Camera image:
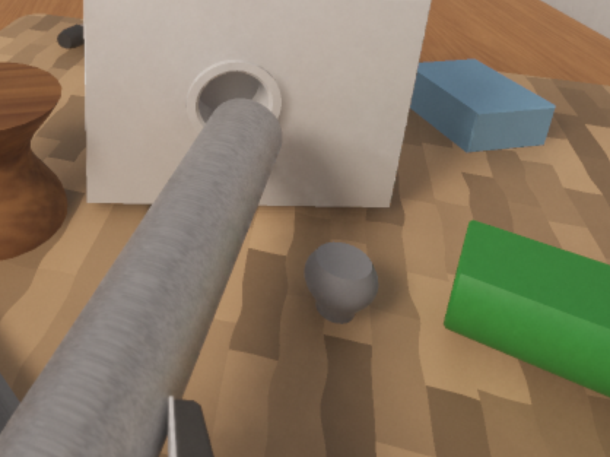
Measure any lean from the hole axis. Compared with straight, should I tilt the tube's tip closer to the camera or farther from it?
Closer to the camera.
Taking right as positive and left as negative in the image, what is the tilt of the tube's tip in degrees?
21°
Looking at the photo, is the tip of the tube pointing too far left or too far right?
It's pointing too far right.
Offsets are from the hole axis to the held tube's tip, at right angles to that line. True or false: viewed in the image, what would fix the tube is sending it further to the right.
False
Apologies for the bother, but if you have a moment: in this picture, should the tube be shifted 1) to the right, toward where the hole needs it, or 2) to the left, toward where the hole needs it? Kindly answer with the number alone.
2
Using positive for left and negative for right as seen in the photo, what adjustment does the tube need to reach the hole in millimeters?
+0.9 mm
